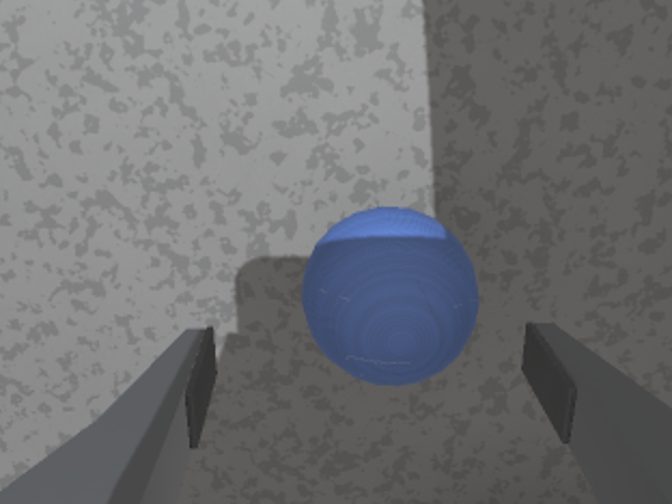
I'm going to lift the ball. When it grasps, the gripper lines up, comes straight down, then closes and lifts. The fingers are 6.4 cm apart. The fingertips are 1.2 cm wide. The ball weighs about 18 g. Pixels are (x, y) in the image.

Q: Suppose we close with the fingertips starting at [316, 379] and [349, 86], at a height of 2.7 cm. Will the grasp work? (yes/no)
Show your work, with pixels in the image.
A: Way in: clear.
The fingers overlap it by 1.0 cm from their tips.
They meet a corner or a slope.
That's too steep for friction to hold.
Answer: no
